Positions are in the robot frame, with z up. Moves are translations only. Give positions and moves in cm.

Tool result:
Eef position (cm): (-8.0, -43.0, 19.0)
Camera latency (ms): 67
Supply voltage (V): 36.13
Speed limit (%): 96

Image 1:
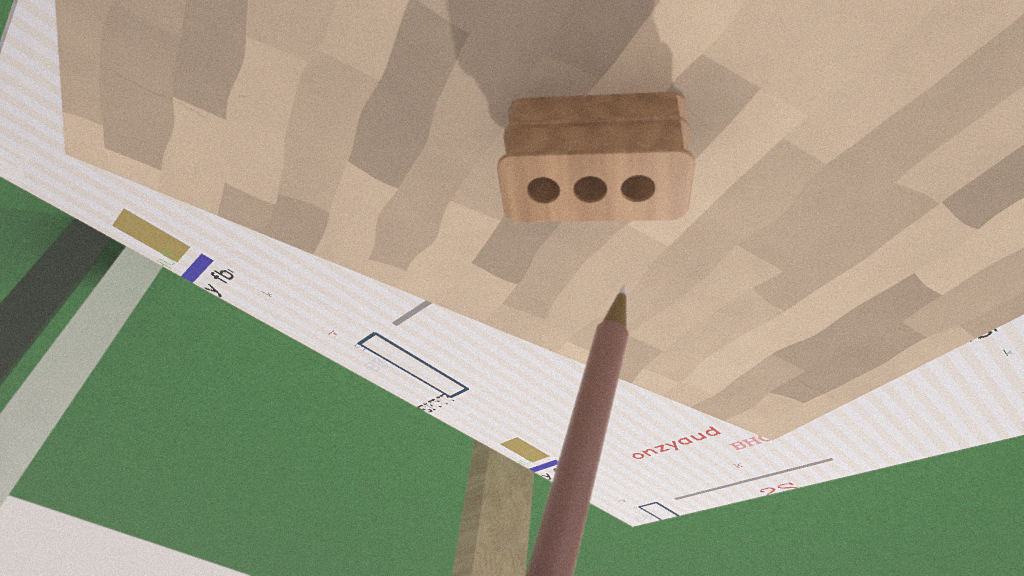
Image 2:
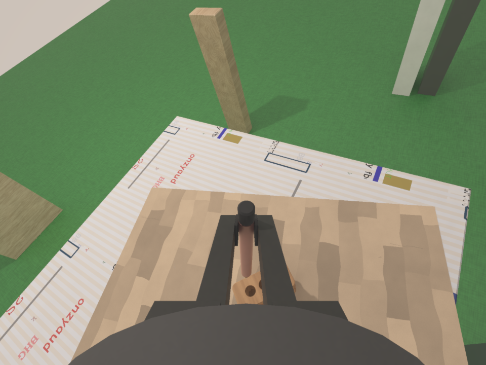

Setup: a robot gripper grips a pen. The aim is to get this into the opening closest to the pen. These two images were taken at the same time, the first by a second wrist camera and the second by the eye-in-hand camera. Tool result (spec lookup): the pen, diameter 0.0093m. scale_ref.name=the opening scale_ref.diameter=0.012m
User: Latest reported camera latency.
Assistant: 67 ms
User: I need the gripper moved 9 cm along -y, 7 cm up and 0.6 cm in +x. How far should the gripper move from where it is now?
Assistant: (0.6, -9.0, 7.0)
